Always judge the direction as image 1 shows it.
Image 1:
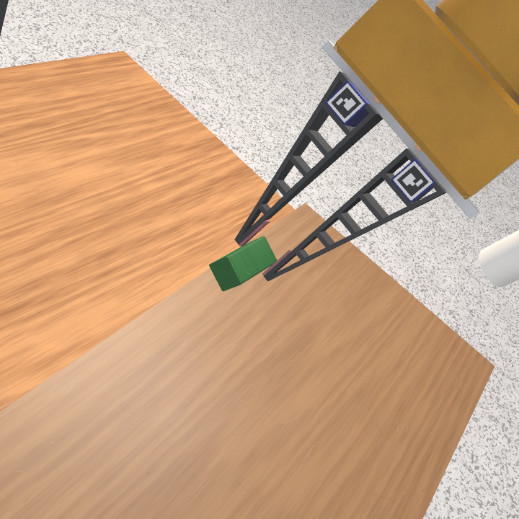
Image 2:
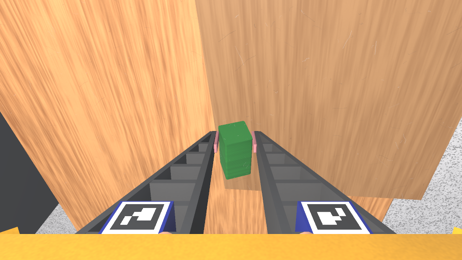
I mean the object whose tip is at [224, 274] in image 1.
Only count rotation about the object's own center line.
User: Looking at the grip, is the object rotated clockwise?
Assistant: Yes
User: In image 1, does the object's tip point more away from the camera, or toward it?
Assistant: Toward
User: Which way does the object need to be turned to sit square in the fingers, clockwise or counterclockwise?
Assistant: Counterclockwise
